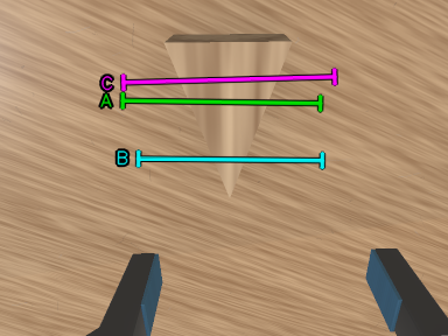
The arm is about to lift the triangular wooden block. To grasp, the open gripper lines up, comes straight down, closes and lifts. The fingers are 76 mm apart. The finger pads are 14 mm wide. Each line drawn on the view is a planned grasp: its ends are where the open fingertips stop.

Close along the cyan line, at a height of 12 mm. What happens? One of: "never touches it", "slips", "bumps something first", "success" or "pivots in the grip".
success
